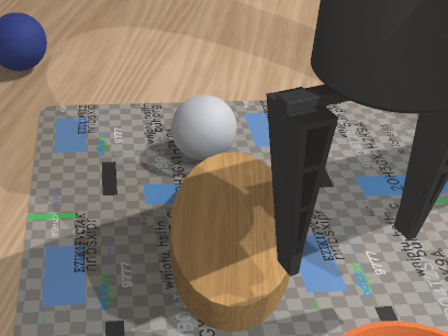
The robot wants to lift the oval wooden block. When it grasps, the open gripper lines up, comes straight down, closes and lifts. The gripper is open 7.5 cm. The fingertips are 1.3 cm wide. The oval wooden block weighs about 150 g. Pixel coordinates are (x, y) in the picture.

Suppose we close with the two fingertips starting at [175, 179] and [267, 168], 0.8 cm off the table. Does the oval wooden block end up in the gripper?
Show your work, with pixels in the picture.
Way in: clear.
The fingers overlap it by 1.4 cm from their tips.
They meet a corner or a slope.
That's too steep for friction to hold.
Answer: No.
